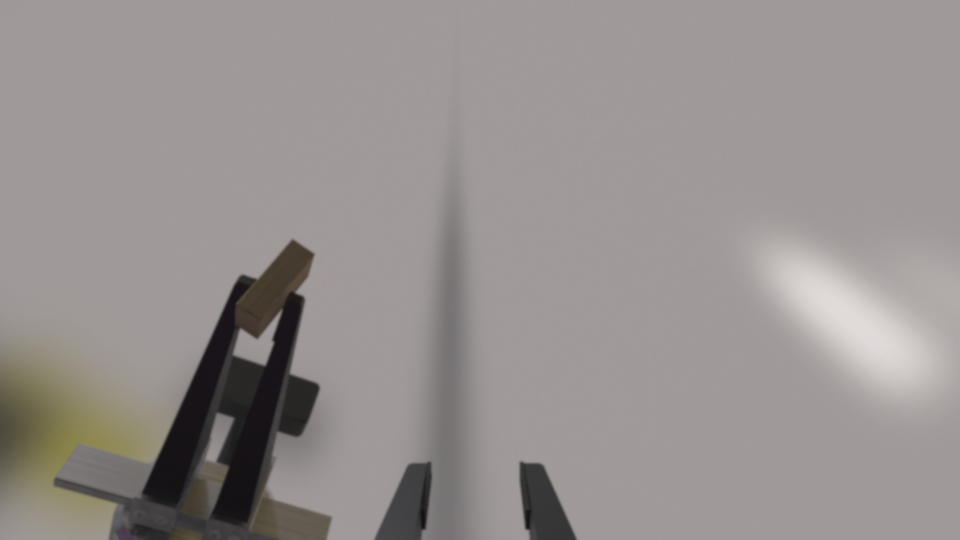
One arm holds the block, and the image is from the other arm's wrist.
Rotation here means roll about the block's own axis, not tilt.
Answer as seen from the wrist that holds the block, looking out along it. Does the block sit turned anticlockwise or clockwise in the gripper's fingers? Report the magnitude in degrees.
Anticlockwise, 15°

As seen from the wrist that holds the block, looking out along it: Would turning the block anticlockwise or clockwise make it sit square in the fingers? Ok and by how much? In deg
Clockwise, 15°

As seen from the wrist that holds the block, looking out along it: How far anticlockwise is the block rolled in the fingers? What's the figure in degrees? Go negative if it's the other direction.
15

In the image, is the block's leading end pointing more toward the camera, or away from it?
Toward

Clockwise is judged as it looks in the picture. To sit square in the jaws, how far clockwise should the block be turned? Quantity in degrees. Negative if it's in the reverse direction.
-15
